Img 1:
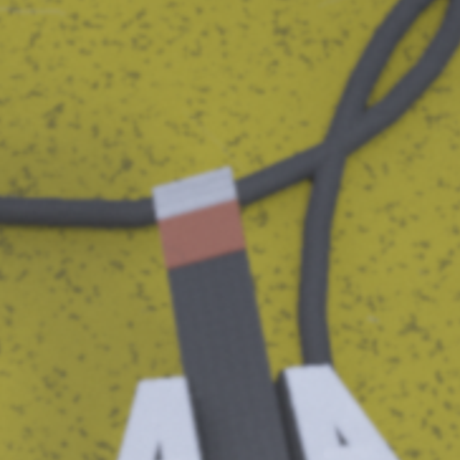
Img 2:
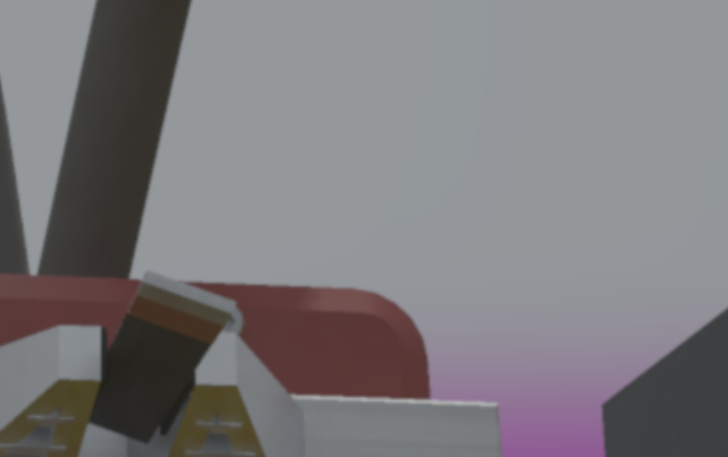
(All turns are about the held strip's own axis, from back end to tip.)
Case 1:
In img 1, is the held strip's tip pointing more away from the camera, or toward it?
away
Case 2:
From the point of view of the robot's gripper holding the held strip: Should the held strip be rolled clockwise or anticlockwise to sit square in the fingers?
clockwise
